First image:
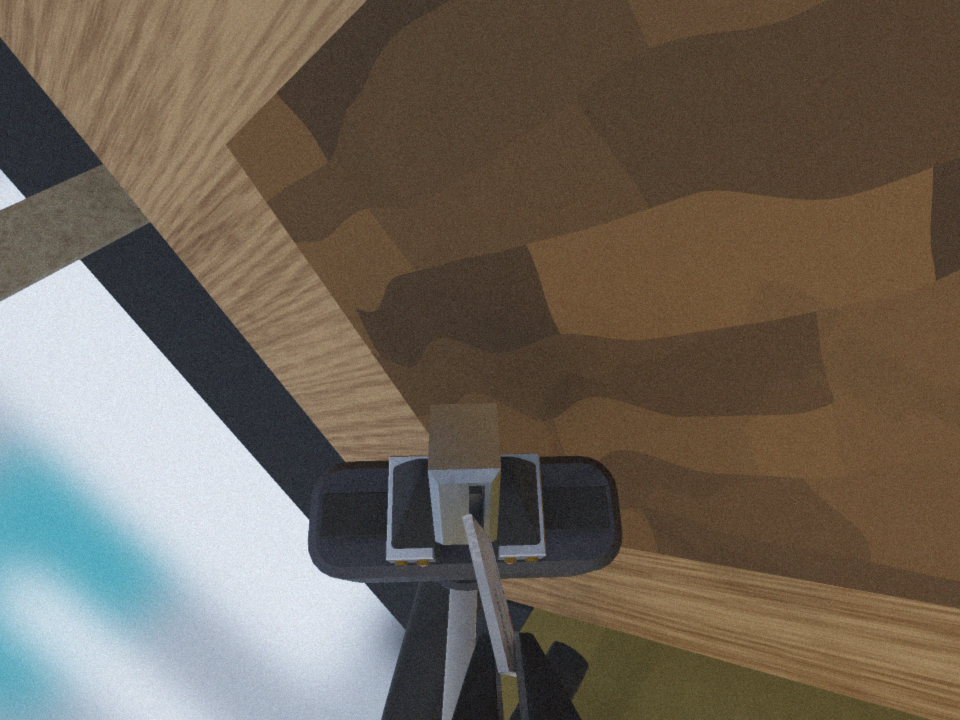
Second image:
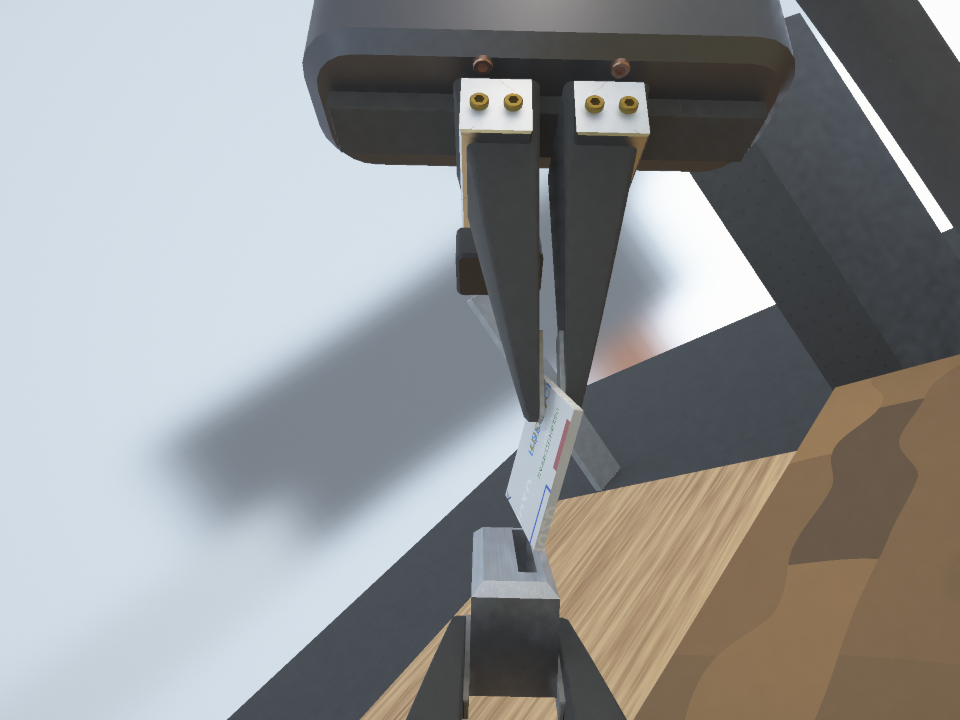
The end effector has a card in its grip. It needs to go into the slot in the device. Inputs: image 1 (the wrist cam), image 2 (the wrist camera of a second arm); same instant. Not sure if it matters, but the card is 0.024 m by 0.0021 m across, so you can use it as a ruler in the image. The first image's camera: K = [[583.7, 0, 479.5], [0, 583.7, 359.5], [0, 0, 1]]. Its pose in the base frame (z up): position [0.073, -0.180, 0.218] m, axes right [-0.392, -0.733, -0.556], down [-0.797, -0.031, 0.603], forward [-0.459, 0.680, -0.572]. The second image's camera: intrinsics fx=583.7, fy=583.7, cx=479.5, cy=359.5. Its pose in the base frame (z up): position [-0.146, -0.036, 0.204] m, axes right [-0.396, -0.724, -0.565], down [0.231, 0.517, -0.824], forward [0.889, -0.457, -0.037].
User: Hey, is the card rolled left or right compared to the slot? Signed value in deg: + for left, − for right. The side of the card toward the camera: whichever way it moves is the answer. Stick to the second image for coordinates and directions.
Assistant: -13.5
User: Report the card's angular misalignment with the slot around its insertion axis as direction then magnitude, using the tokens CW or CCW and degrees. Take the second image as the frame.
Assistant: CCW 13.5
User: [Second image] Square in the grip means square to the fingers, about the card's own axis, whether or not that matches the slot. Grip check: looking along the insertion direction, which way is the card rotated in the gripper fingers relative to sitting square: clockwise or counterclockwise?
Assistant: Counterclockwise
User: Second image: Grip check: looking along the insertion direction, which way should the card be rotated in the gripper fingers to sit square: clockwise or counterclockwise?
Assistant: Clockwise
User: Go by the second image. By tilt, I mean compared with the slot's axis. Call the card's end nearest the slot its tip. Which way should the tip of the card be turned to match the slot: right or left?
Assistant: Right
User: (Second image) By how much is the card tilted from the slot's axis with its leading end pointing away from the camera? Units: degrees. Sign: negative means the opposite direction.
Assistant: +9.3
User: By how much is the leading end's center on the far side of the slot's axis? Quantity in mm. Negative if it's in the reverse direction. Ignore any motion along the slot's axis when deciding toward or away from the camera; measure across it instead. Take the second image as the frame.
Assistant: +2.6
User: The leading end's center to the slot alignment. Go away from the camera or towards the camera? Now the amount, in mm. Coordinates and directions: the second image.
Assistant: Towards, 2.6 mm
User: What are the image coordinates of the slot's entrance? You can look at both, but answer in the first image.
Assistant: (476, 512)
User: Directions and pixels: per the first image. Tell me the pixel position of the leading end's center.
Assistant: (477, 527)
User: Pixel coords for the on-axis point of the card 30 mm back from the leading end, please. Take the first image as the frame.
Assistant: (510, 664)
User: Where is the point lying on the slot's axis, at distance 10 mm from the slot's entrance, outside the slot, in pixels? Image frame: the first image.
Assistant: (478, 551)
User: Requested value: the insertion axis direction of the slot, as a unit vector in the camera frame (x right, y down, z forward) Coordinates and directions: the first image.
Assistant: [-0.03, -0.73, 0.68]
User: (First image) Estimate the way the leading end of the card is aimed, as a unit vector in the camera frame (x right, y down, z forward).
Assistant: [-0.24, -0.82, 0.52]
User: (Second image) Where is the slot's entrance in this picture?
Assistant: (523, 548)
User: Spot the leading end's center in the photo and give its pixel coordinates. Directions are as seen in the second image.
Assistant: (522, 521)
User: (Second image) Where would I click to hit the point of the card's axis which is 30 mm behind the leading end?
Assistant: (556, 398)
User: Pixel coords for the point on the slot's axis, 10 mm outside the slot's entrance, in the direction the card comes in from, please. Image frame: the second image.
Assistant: (524, 504)
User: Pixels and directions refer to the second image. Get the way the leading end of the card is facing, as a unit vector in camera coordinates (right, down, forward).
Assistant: [-0.23, 0.95, 0.22]
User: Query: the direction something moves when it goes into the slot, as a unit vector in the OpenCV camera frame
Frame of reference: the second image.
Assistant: [-0.02, 1.00, 0.05]
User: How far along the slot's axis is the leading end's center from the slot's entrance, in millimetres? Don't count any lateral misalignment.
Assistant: 5.4 mm
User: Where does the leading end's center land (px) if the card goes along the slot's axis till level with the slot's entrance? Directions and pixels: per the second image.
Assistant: (521, 544)
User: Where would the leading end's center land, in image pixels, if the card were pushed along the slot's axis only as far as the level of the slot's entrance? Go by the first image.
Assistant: (476, 507)
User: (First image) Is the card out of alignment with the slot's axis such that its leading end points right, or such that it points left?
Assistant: Left
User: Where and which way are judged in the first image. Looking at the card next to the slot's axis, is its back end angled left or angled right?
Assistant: Right
